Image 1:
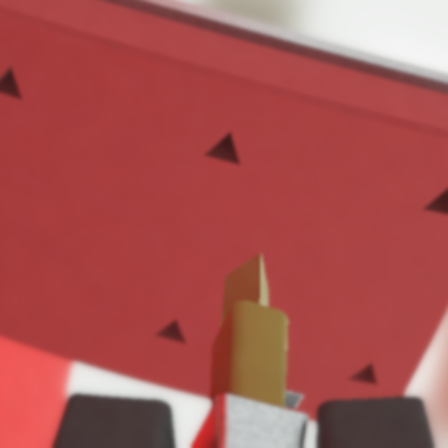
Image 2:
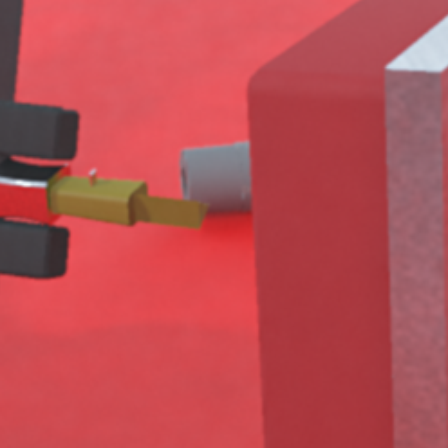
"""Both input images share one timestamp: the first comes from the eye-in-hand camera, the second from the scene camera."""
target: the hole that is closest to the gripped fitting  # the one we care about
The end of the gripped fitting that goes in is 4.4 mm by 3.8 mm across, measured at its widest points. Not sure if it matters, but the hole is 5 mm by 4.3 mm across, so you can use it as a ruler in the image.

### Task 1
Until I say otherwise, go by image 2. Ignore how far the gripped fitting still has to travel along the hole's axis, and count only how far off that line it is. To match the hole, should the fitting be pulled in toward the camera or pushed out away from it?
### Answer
Pushed out

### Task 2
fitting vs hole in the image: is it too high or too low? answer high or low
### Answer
high

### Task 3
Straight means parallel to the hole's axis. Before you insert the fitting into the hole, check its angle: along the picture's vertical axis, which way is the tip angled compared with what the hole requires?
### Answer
Down

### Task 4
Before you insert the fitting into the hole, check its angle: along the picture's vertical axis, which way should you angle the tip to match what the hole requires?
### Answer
Up
